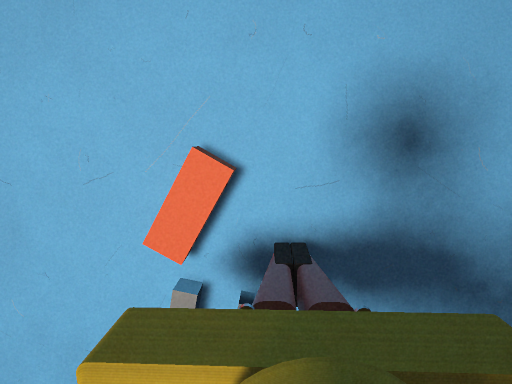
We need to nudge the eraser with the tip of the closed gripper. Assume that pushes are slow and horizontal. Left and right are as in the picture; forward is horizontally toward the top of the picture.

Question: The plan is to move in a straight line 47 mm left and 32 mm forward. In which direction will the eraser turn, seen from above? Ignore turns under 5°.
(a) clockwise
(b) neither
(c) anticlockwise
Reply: c

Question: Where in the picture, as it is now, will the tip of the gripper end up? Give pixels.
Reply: (195, 198)

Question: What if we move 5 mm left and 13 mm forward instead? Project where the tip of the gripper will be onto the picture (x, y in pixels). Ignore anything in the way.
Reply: (280, 235)
